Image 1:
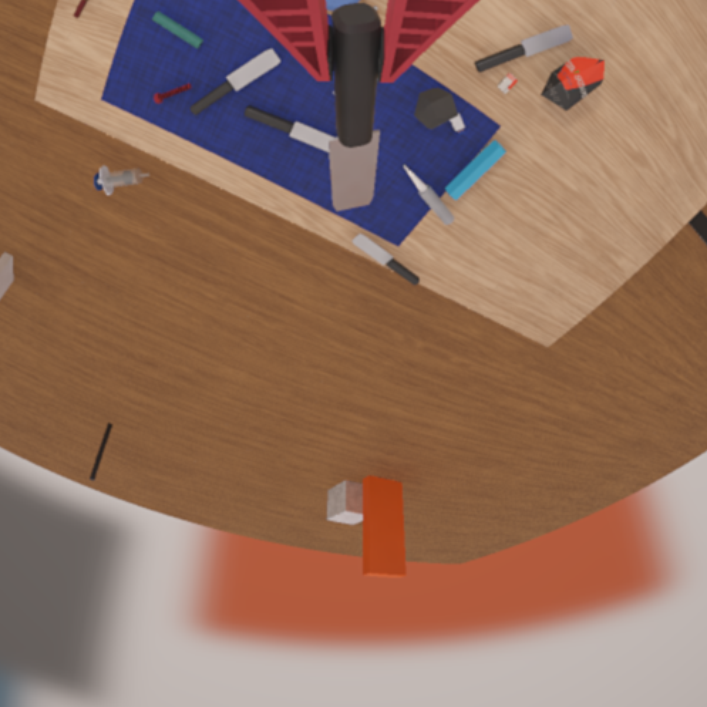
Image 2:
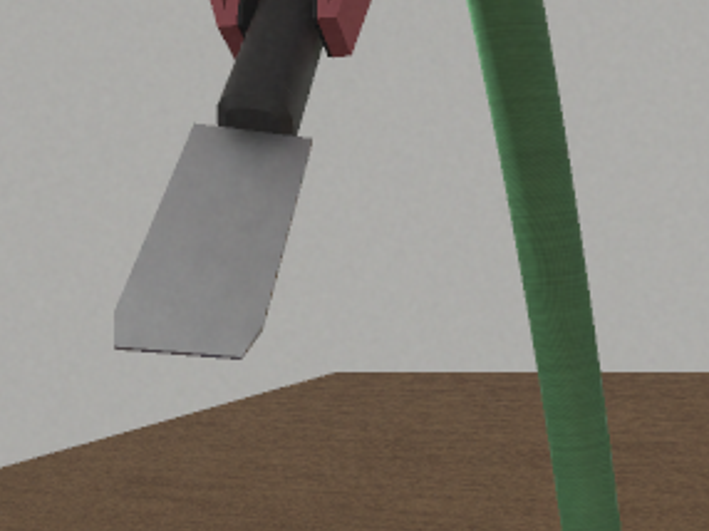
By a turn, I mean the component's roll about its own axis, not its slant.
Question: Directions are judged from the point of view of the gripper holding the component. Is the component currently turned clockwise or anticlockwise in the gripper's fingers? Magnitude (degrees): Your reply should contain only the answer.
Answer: Anticlockwise, 14°
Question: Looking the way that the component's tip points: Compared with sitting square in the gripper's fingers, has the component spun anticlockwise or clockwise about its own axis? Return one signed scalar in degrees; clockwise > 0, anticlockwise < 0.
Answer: -14
